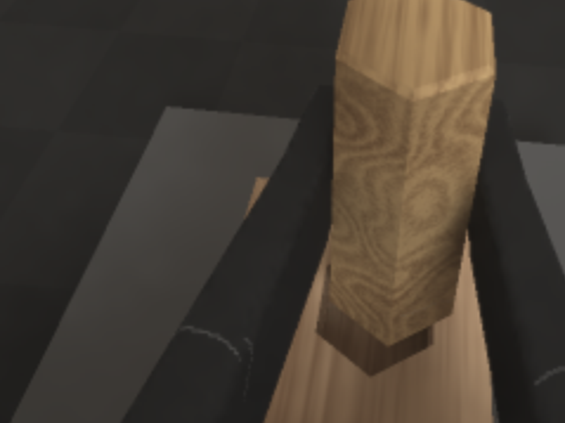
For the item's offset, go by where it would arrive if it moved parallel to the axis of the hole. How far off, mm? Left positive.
-3.0 mm

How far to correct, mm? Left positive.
3.0 mm
